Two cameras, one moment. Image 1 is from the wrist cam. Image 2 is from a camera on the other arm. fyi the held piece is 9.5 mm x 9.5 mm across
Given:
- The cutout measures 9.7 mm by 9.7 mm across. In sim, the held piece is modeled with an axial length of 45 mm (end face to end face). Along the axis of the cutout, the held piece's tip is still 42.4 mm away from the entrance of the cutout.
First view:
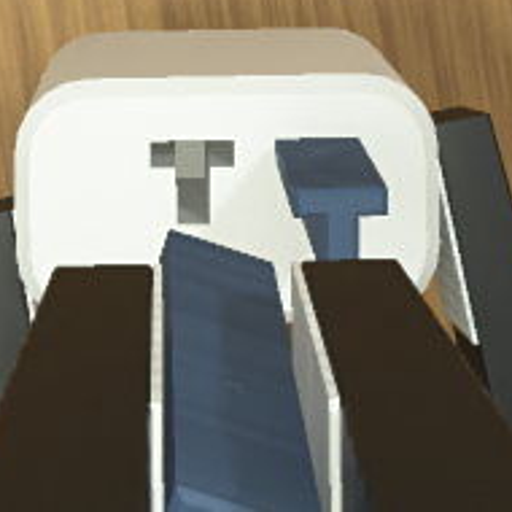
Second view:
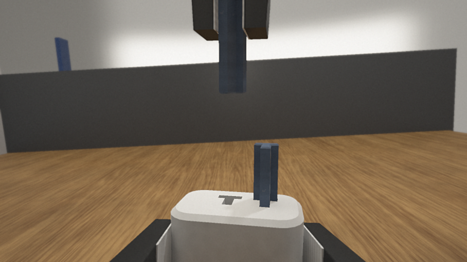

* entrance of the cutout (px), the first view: (192, 182)
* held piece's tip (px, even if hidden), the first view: (203, 294)
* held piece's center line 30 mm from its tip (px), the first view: (217, 463)
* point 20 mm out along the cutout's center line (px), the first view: (196, 231)
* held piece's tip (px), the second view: (229, 93)
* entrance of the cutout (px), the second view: (228, 200)
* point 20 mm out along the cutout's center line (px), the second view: (228, 151)
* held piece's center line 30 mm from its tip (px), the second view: (229, 11)
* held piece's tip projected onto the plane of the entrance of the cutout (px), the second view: (229, 199)
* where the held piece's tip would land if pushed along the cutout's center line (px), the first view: (193, 174)
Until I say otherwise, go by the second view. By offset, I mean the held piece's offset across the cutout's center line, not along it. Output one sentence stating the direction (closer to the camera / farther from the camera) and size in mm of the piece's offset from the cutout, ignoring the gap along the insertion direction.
The piece is 1 mm farther from the camera.
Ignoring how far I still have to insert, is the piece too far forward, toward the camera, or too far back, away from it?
It's too far back.
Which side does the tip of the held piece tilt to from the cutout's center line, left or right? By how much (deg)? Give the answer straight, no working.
0 deg
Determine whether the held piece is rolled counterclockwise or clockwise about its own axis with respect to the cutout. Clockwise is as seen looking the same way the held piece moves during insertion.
clockwise
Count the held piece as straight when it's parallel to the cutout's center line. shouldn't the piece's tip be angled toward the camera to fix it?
yes
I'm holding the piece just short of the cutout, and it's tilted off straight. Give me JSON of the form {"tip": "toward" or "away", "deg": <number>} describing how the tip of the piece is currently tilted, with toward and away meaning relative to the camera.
{"tip": "away", "deg": 3}
